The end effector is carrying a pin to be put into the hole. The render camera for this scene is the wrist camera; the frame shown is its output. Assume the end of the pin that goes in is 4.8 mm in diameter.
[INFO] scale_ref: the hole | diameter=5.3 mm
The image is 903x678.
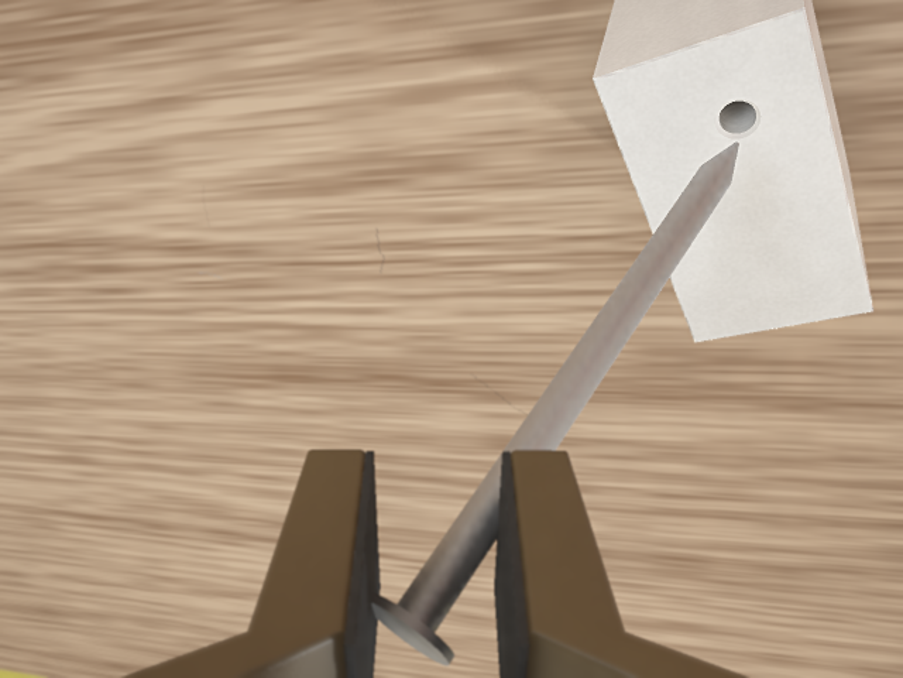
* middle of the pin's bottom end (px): [736, 144]
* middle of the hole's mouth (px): [737, 119]
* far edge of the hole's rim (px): [737, 135]
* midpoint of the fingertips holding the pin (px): [437, 522]
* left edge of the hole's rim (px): [718, 120]
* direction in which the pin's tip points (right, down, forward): [0.56, -0.71, 0.43]
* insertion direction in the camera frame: [0.24, -0.66, 0.71]
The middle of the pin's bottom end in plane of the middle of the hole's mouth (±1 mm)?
no
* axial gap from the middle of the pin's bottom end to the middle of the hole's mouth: 8.3 mm
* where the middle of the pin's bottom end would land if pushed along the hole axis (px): [737, 115]
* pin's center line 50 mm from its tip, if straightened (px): [734, 401]
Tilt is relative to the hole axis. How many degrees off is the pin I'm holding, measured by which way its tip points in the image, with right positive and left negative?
23°
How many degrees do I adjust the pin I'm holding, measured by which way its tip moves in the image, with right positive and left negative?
-23°
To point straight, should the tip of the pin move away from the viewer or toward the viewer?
away
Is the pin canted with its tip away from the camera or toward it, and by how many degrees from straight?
Tip toward the camera, 9°
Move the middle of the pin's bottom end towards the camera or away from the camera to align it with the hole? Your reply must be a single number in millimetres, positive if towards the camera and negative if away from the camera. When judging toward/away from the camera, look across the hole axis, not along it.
-0.6
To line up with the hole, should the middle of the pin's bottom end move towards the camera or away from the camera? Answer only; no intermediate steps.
away
